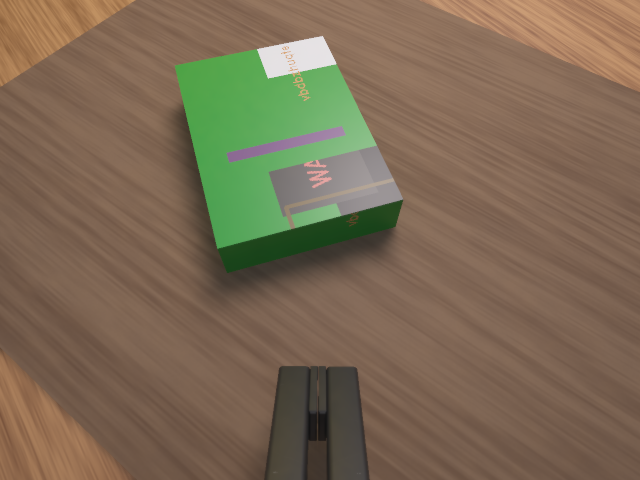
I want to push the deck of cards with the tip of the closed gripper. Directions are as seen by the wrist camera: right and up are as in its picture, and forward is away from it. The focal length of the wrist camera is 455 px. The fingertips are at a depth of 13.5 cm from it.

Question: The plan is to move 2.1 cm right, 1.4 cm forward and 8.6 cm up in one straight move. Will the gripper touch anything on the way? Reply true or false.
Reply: false
